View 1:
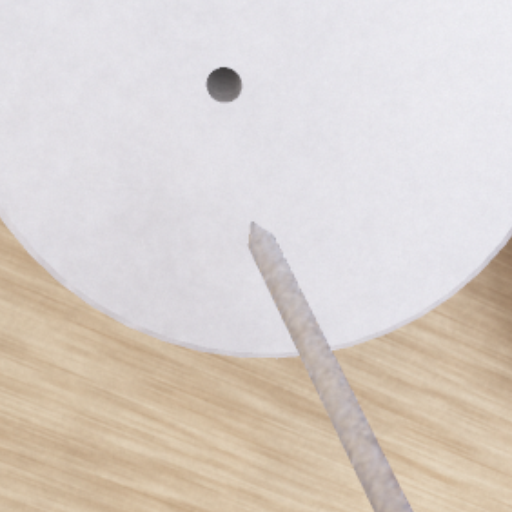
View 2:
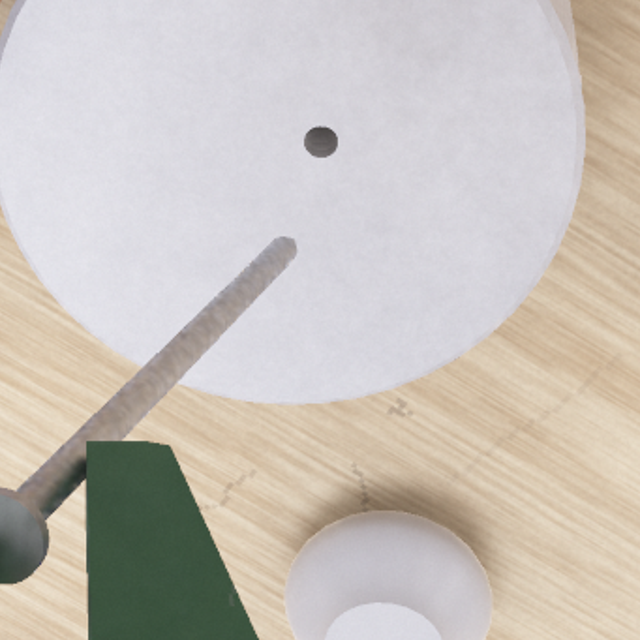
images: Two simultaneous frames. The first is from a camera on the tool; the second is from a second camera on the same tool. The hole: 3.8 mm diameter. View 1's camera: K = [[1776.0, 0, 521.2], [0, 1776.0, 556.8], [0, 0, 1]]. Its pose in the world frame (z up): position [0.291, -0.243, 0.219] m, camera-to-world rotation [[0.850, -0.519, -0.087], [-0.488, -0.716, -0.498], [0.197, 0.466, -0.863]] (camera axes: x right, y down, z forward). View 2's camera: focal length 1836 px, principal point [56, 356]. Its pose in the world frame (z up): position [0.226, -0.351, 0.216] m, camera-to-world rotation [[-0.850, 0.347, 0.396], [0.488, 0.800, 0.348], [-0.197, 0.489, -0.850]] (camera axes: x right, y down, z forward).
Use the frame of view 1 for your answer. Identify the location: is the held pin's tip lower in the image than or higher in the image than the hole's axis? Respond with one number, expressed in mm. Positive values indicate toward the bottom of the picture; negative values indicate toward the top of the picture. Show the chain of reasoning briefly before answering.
Leading end at [252, 223], hole at [224, 85]
Gap along the axis ≈ 34.1 mm
Pushed straight in, it lands at [231, 126]
Its miss has a component of 41.6 px toward the bottom of the picture
Scale that way ≈ 9.44 px/mm
Offset = 41.6 / 9.44 = 4.4 mm
=> 4.4

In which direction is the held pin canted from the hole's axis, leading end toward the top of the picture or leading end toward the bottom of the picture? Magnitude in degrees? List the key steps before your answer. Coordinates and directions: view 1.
Leading end at [252, 223]
30 mm back along its center line: [341, 406]
If it were straight, that would be at [278, 343]
The difference has a component of 71.9 px toward the bottom of the picture
At about 12.07 px/mm, that's 71.9 / 12.07 = 6.0 mm
Its rear end leans asin(6.0 / 30) = 12° that way, so its leading end points toward the top of the picture
=> 12° up

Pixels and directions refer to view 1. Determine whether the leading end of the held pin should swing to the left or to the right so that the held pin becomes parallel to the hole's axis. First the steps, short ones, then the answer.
Leading end at [252, 223]
30 mm back along its center line: [341, 406]
If it were straight, that would be at [278, 343]
The difference has a component of 60.5 px to the right
At about 13.03 px/mm, that's 60.5 / 13.03 = 4.6 mm
Its rear end leans asin(4.6 / 30) = 9° that way, so its leading end points to the left
=> right
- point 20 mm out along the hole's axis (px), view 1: [235, 134]
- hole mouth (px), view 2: [321, 142]
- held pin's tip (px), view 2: [293, 240]
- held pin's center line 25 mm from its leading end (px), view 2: [223, 311]
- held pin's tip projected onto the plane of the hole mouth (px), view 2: [320, 104]

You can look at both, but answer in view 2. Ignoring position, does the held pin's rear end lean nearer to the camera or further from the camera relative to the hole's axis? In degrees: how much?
11° nearer

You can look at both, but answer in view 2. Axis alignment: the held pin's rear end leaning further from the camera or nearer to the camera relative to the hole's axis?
nearer
